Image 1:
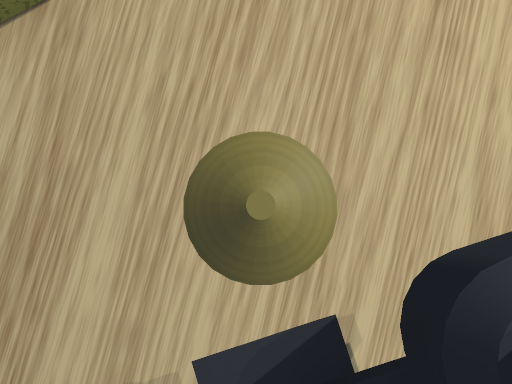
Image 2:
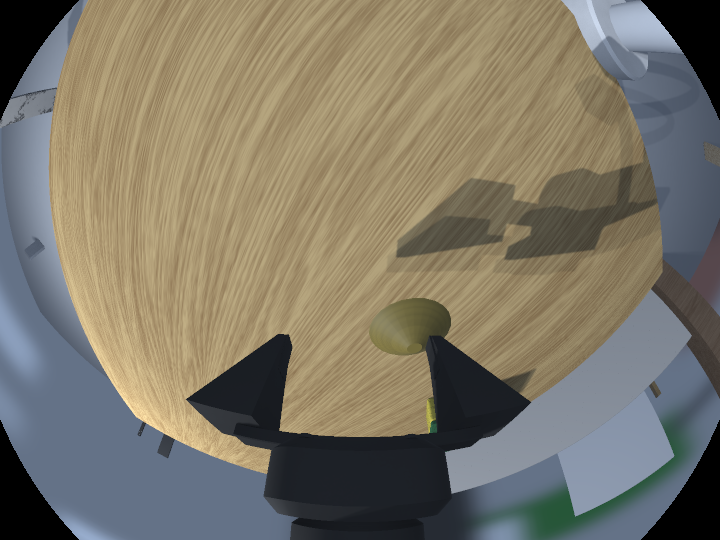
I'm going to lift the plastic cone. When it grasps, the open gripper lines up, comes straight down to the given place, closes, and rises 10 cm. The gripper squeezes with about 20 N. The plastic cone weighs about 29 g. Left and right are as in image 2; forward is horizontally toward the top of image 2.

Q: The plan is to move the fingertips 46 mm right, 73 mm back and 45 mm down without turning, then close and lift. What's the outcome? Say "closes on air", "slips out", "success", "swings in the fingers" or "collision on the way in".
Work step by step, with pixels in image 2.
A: Open fingertips: (368, 356) and (450, 353)
Their height above the table: 10 mm
Way in: clear.
The fingers overlap it by 2 mm from their tips.
They meet a corner or a slope.
That's too steep for friction to hold.
Answer: slips out

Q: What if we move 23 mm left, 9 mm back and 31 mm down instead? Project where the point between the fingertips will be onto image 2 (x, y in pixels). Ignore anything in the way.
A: (324, 315)

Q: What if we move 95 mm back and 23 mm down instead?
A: (359, 390)

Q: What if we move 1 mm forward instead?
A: (358, 341)

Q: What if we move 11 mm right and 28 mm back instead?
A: (376, 371)

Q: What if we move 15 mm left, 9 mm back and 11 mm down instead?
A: (333, 338)

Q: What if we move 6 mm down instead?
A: (359, 335)

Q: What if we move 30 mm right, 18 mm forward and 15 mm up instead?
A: (424, 341)
